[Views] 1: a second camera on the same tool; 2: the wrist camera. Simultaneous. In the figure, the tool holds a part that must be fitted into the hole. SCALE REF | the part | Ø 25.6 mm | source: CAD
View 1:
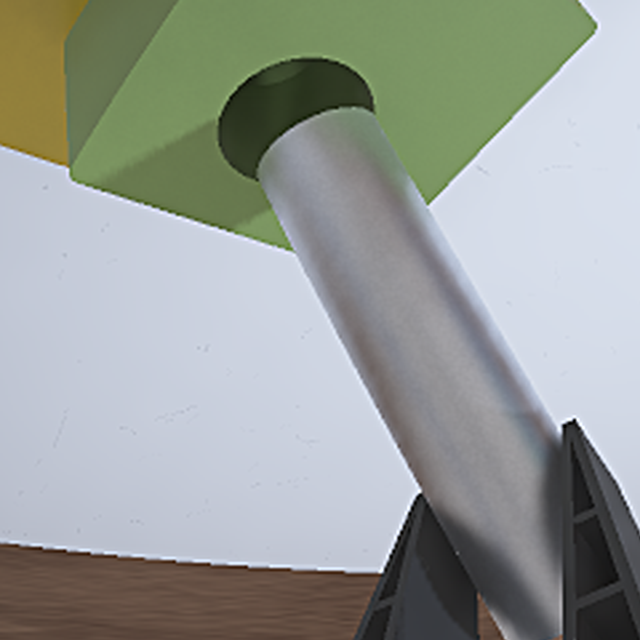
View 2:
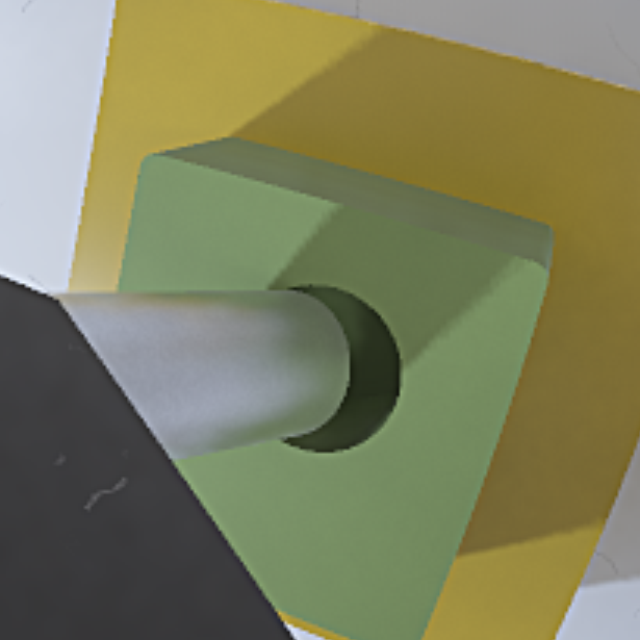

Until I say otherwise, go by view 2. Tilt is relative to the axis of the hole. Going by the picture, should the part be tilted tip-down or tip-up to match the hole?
tip-up
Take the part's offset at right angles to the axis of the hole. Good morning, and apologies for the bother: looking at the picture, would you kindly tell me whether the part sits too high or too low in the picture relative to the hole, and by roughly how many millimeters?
Too high, by 1.9 mm
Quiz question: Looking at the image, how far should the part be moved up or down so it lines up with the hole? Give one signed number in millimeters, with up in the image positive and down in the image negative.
-1.9 mm
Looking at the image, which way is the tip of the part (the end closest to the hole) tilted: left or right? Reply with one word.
right
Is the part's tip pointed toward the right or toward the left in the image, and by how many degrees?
Toward the right, 17.9°
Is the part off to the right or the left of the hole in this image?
The left
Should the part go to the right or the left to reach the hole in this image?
The right
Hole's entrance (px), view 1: [296, 124]
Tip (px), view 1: [318, 150]
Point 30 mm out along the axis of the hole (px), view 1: [336, 233]
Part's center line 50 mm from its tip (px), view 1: [442, 375]
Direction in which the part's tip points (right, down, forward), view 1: [-0.49, -0.83, 0.26]
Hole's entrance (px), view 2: [317, 370]
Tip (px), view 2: [287, 363]
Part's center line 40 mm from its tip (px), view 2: [139, 378]
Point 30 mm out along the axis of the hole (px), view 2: [268, 423]
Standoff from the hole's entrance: 4.5 mm
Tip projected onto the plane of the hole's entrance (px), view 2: [294, 356]
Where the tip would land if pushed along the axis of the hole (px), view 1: [312, 136]
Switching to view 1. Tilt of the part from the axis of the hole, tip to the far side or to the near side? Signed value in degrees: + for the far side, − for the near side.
-18.6
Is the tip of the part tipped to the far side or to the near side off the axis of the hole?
Near side
